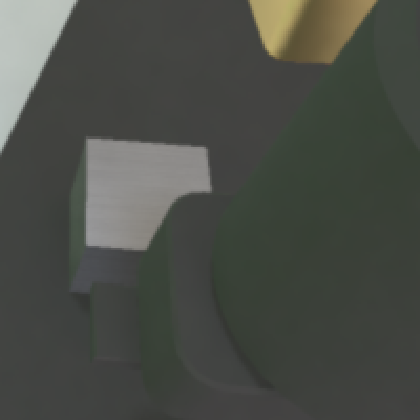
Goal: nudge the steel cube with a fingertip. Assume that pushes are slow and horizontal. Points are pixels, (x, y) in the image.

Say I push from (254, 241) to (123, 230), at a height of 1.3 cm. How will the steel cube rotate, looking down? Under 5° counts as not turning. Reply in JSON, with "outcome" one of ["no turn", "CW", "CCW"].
{"outcome": "no turn"}
